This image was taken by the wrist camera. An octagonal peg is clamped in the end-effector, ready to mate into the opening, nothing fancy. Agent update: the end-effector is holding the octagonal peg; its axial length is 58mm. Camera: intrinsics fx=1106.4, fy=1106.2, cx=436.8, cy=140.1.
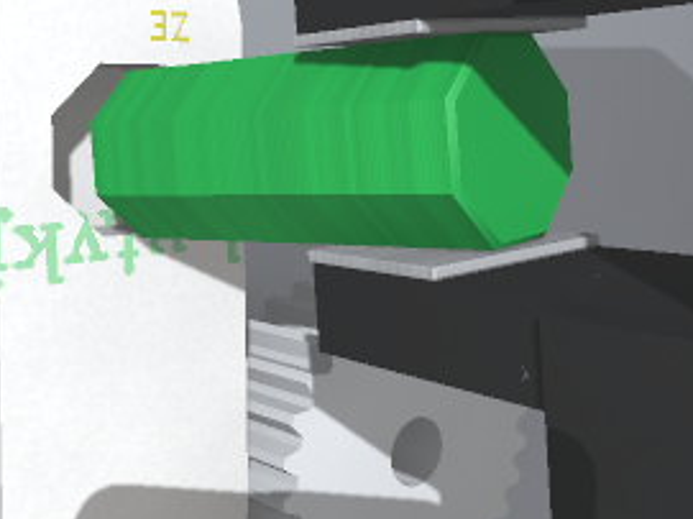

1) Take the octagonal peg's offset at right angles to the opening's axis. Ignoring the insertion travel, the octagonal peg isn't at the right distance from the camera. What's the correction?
Bring it closer to the camera.
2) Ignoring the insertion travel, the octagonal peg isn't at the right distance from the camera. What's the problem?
It's too far from the camera.
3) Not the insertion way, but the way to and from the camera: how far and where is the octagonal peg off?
2.7 mm too far from the camera
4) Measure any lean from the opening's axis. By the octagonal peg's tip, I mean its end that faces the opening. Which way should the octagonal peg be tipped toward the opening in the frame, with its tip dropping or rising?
rising
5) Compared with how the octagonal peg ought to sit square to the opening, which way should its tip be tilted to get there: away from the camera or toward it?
Away from the camera
